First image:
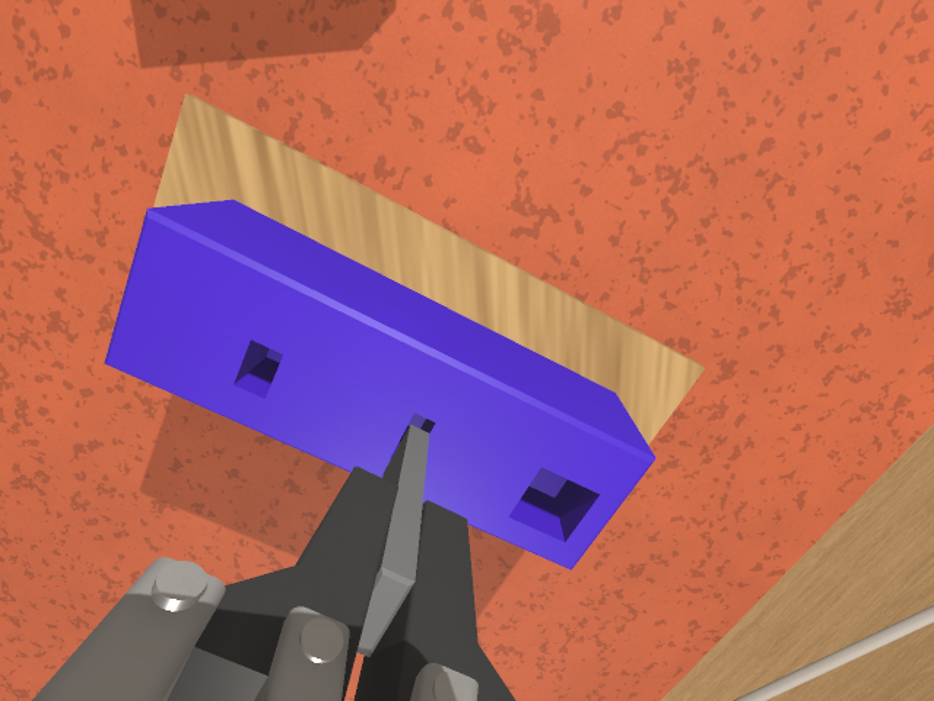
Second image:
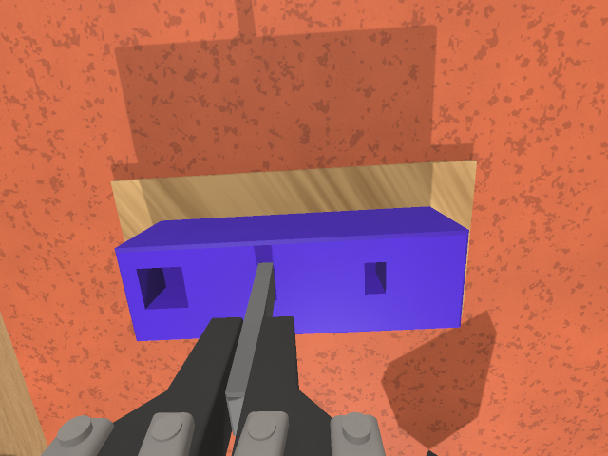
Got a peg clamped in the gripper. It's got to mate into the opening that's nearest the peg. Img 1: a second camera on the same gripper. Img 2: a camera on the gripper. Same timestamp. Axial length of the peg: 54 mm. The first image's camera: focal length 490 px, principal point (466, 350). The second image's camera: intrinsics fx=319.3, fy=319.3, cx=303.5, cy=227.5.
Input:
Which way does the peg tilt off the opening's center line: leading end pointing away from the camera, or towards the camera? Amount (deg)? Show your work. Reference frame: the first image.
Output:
Leading end at (406, 451)
50 mm back along its center line: (378, 596)
If it were straight, that would be at (359, 631)
The difference has a component of 34.7 px towards the camera
At about 5.15 px/mm, that's 34.7 / 5.15 = 6.7 mm
Its rear end leans asin(6.7 / 50) = 8° that way, so its leading end points away from the camera
Final answer: 8° away
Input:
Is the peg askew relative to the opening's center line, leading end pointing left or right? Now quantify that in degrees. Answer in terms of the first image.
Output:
2° left
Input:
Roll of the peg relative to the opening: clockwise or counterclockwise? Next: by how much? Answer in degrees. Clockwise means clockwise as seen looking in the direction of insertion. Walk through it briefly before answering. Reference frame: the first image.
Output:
Across its leading end, its midline runs from (399, 447) to (414, 455)
Matched to the opening, that would run from (399, 448) to (414, 454)
So it's rolled about 2° clockwise
Final answer: 2° clockwise
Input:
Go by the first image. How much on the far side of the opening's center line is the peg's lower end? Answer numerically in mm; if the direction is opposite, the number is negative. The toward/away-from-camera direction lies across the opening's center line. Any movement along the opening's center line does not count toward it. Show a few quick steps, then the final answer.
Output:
The first image: leading end at (406, 451), opening at (412, 441)
The second image: leading end at (267, 278), opening at (268, 283)
Let g be the gap along the axis, d the offset away from the first image's camera, and s the offset to the right in the first image
s ≈ -0.7 mm
In the first image it looks 2.7 mm out along the axis: 0.52 g + 0.86 d = 2.7
In the second image it looks -1.8 mm out along the axis: 0.46 g - 0.76 d + 0.46 s = -1.8
Solving: g = 1.0 mm, d = 2.5 mm
Final answer: 2.5
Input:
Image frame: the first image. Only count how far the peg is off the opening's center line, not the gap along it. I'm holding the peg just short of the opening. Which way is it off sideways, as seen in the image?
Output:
Left.
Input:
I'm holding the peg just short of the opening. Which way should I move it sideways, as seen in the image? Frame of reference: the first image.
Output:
Right.
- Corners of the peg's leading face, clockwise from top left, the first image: (411, 426), (426, 433), (402, 476), (387, 469)
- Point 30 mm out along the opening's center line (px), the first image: (391, 523)
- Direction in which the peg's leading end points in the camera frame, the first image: [-0.04, -0.22, 0.97]
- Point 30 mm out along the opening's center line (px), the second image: (255, 331)
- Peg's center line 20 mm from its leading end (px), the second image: (260, 313)
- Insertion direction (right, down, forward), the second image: [0.01, -0.28, 0.96]
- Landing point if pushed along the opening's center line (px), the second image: (267, 277)
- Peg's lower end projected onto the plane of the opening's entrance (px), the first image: (407, 449)
